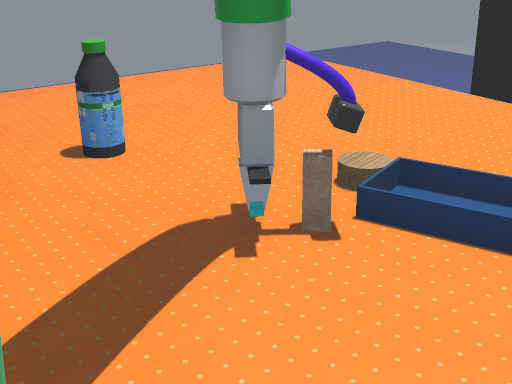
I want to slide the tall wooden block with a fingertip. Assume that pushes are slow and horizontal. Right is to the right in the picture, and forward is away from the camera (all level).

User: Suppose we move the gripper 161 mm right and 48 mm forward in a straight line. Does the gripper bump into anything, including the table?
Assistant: Yes
